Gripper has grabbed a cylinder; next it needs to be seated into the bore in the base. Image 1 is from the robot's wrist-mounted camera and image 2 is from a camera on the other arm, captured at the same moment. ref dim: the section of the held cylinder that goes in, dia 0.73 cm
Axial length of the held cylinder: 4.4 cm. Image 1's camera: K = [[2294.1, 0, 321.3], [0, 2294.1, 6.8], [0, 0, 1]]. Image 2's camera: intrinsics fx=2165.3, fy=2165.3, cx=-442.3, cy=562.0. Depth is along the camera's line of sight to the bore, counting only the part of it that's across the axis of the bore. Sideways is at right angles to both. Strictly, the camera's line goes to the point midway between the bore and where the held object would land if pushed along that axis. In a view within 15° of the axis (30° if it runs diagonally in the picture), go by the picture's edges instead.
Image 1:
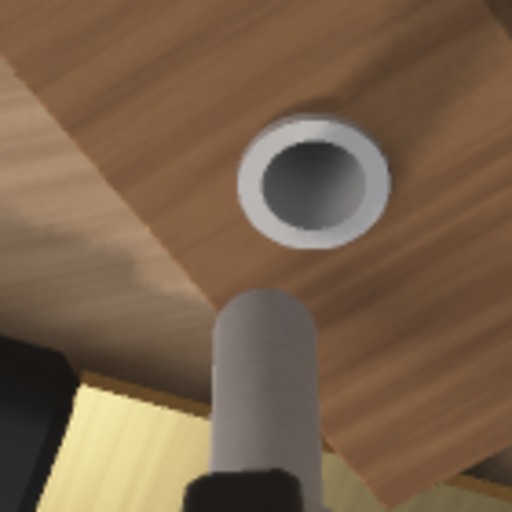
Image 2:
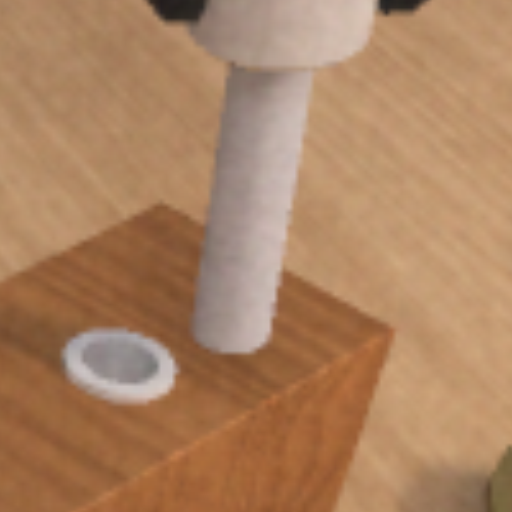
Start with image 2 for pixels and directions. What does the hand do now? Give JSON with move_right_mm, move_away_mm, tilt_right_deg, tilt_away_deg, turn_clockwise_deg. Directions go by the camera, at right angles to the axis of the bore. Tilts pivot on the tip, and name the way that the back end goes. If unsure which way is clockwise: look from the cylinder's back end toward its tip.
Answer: {"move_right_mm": -9.4, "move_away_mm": -0.4, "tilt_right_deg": 6, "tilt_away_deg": 3, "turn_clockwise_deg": 0}
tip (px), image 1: (265,333)
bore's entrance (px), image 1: (313,185)
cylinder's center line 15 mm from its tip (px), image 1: (265,446)
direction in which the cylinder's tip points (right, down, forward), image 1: [-0.02, -0.36, 0.93]
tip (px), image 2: (230,331)
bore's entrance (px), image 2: (119,361)
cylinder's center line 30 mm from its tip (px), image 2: (273,52)
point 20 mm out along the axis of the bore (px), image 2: (162,186)
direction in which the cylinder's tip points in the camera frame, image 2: [0.08, 0.75, 0.66]
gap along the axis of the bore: 6 mm
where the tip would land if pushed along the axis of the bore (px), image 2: (216,380)
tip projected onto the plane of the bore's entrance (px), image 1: (264,287)
